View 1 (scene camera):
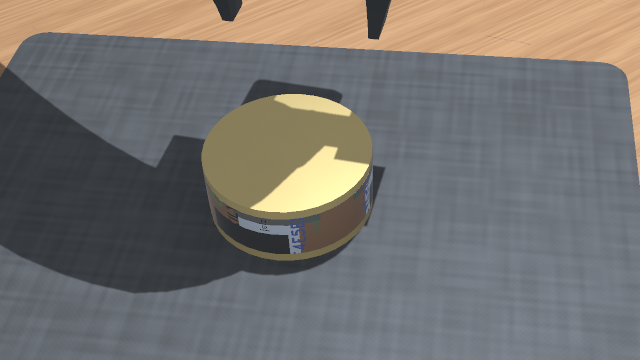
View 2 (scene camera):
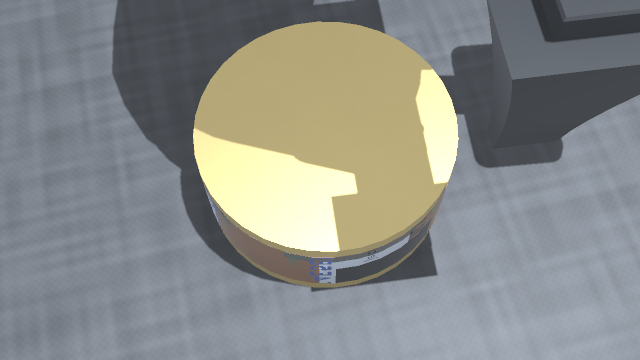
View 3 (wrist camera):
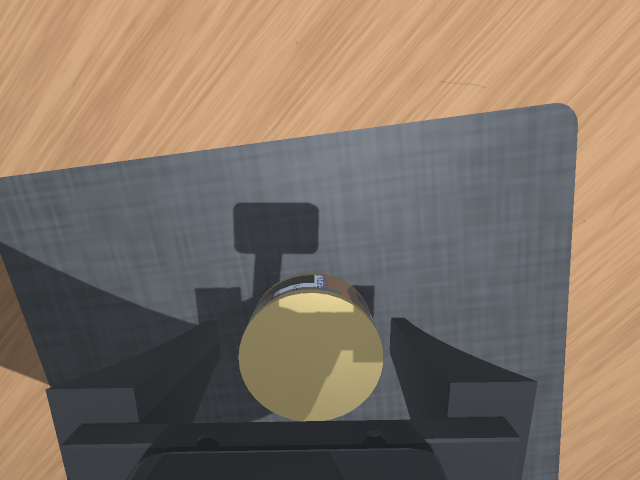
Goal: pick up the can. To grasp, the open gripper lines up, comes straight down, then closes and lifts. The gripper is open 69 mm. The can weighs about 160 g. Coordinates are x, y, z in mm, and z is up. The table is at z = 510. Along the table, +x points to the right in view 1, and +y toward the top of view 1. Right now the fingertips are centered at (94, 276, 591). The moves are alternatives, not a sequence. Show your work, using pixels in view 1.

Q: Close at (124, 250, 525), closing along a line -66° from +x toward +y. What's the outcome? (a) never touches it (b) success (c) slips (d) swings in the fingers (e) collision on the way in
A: Open fingertips: (339, 113) and (397, 195)
Their height above the table: 15 mm
Way in: clear.
The fingers overlap it by 20 mm from their tips.
They meet a corner or a slope.
That's too steep for friction to hold.
Answer: c

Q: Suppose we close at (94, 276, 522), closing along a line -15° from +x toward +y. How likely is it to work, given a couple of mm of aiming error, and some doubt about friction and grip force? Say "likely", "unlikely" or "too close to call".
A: Open fingertips: (251, 116) and (373, 134)
Their height above the table: 12 mm
Way in: clear.
The fingers overlap it by 23 mm from their tips.
They meet a corner or a slope.
That's too steep for friction to hold.
Answer: unlikely
